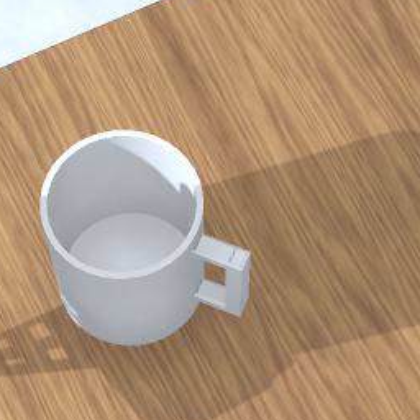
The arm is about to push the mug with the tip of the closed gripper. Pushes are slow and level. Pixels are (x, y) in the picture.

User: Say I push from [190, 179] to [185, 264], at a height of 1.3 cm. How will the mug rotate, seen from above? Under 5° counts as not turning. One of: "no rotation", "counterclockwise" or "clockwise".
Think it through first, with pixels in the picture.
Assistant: In the picture, it goes mostly down.
The center of mass is at [137, 251]. Projected to the push's height, it's at [140, 272].
The push's line passes right of the center of mass.
Pushing down, right of the center of mass, turns it clockwise.
Answer: clockwise
